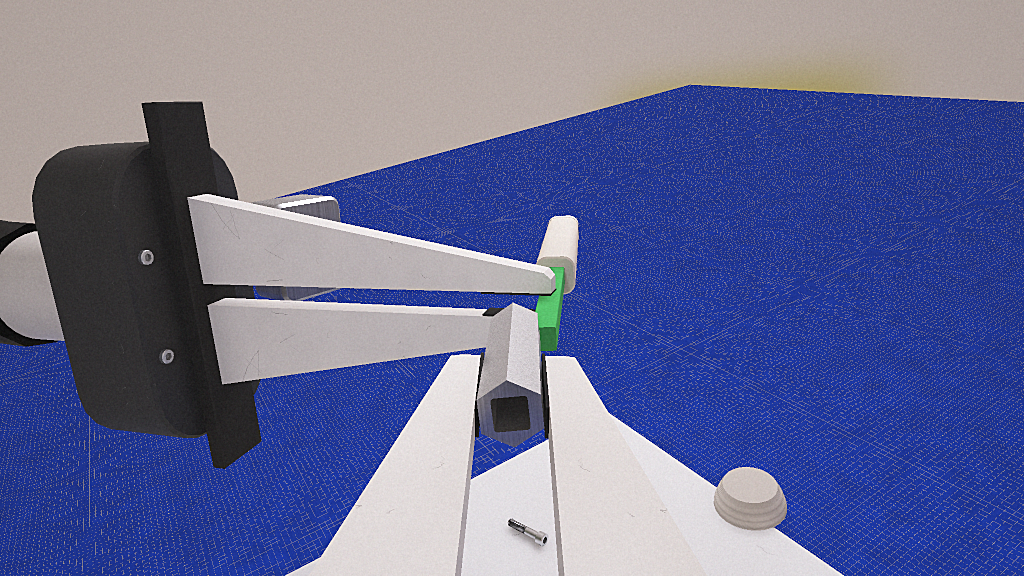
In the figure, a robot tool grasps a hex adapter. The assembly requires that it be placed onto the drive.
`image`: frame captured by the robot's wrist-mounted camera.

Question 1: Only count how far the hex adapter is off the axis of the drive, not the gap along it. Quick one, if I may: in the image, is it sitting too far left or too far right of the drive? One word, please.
left

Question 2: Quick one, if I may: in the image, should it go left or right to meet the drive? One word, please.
right

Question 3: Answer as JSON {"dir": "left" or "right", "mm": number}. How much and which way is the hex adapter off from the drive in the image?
{"dir": "left", "mm": 8}

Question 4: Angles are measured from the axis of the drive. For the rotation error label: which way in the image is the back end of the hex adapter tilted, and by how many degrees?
Right, 5°

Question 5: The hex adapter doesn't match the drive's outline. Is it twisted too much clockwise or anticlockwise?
anticlockwise

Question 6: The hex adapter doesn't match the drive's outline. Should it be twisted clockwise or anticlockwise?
clockwise

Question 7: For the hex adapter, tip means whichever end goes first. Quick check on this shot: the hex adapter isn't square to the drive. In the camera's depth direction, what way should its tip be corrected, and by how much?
Toward the camera, 2°

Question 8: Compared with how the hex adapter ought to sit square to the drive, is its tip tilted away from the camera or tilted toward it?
Away from the camera

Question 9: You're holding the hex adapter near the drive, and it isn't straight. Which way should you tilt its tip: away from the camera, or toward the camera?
toward

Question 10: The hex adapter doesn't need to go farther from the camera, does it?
Yes, it does.
